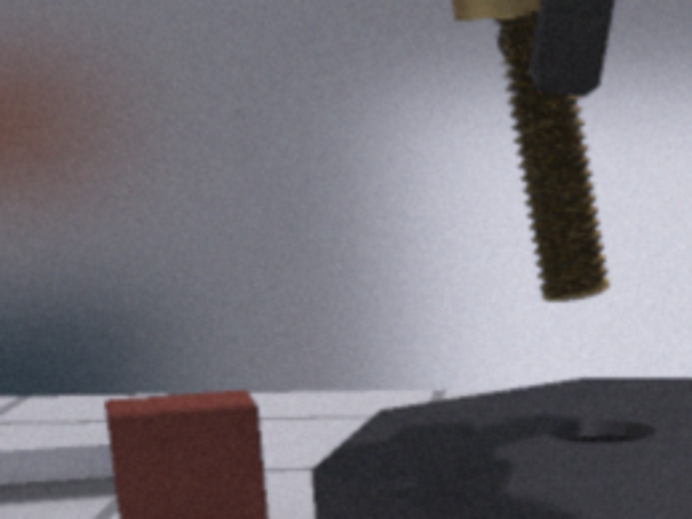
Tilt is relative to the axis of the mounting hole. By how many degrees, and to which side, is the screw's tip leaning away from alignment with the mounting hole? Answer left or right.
8 degrees, right
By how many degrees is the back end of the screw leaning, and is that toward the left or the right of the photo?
8°, toward the left.
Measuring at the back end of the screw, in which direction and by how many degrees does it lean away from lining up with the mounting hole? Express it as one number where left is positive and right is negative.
+8°
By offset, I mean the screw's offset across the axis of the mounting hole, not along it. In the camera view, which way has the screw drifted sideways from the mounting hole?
To the left
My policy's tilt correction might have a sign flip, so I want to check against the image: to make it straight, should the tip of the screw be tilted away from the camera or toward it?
The tip should be tilted toward the camera.
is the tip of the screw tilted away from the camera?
yes
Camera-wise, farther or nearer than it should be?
Farther
